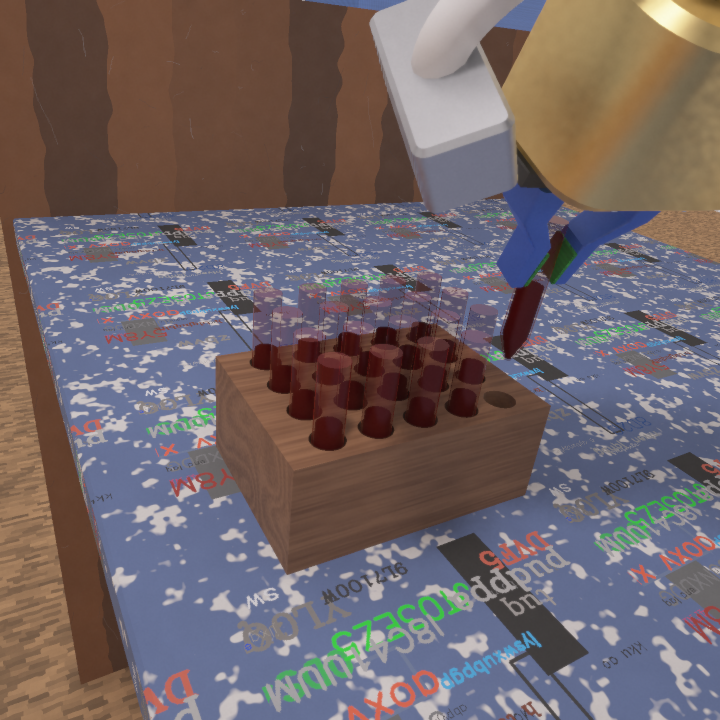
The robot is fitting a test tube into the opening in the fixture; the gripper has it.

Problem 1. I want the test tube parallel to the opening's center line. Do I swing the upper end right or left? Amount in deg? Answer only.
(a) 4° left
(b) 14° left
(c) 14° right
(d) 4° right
a
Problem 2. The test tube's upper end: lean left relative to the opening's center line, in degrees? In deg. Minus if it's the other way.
-4
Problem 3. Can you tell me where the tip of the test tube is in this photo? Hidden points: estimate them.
(507, 359)
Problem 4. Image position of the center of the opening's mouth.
(499, 399)
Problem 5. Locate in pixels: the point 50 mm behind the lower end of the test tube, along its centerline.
(541, 253)
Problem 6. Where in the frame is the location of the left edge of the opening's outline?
(483, 395)
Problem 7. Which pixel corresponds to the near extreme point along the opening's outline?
(497, 407)
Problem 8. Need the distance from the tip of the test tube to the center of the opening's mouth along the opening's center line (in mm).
21 mm
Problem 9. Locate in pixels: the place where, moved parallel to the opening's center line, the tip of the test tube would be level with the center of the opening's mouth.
(497, 398)
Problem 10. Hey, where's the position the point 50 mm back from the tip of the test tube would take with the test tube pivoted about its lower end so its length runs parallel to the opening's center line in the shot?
(532, 251)
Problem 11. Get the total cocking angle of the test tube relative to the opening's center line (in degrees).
4°
